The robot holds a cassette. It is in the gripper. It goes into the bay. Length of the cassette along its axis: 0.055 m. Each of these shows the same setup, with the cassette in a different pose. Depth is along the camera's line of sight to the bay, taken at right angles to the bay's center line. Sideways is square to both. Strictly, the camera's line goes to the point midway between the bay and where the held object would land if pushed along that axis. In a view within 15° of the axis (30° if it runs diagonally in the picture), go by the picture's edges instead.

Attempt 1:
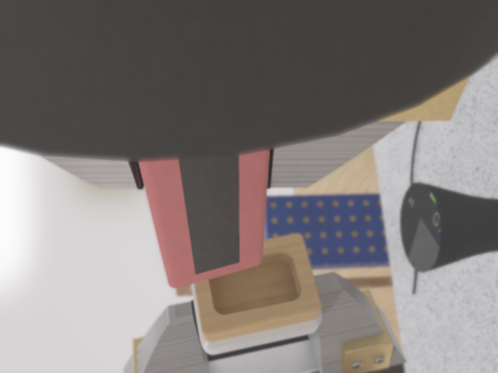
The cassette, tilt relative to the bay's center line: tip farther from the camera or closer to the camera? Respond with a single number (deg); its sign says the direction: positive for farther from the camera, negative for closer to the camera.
-11
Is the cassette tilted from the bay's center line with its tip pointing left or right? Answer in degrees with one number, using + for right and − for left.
-2

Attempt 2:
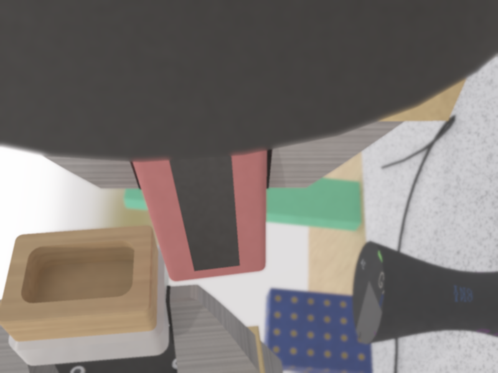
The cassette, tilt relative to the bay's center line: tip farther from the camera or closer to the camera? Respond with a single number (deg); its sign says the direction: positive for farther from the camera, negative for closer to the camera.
0
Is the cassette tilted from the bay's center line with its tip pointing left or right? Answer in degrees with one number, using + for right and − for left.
2

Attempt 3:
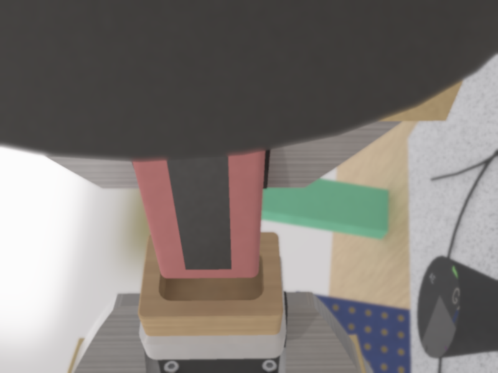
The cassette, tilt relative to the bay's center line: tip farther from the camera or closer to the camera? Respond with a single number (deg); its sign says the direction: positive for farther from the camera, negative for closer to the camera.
0
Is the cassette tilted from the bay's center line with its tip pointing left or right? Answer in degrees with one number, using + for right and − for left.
0

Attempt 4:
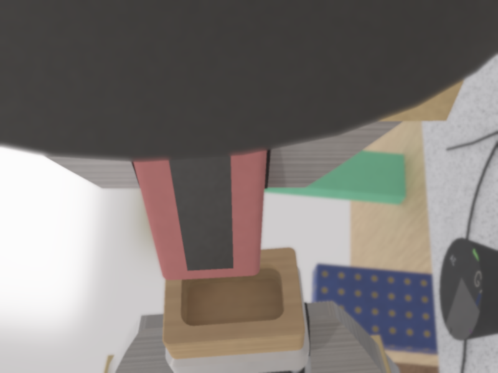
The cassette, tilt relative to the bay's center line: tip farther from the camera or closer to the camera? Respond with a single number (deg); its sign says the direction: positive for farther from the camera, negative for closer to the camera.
-2
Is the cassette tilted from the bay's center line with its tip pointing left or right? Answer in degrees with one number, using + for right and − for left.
-4

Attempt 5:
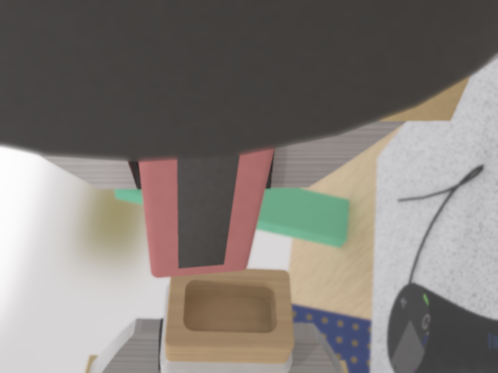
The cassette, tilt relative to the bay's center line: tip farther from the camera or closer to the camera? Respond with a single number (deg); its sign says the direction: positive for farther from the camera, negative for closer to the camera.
2
